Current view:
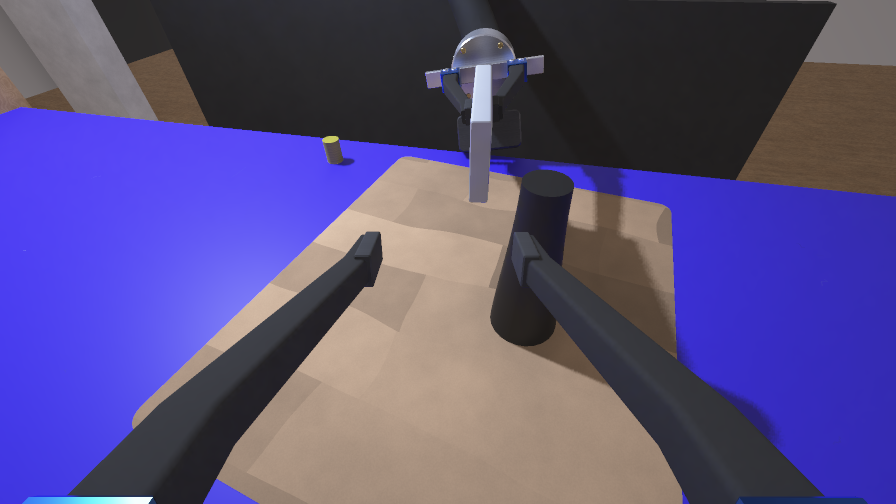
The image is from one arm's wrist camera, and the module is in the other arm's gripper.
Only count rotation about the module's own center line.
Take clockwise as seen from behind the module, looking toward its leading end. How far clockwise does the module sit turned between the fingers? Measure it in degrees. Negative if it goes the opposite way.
-8

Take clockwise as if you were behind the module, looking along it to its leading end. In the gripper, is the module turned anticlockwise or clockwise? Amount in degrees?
anticlockwise, 8 degrees

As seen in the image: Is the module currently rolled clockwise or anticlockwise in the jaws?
clockwise
